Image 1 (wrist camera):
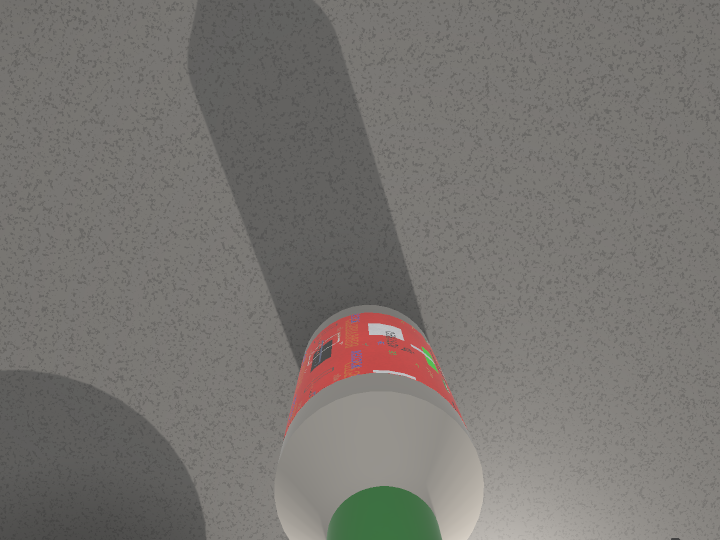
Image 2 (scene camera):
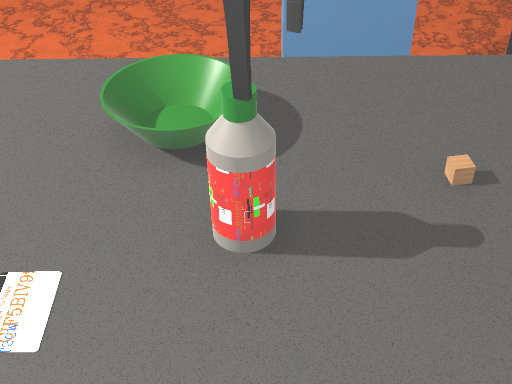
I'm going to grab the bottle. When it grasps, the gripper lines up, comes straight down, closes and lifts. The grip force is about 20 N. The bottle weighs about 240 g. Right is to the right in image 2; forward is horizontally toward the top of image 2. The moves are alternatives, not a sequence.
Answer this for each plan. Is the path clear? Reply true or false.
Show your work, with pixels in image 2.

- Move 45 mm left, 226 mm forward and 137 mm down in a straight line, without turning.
Path of the gripper's tip: [270, 62] to [229, 73]
Height above the table: 177 mm to 39 mm
After 46 mm, a finger hits the bottle at [228, 96].
Answer: false

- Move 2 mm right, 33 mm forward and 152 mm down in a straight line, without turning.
Path of the gripper's tip: [270, 62] to [273, 188]
Height above the table: 177 mm to 25 mm
After 90 mm, a finger hits the bottle at [242, 175].
Answer: false
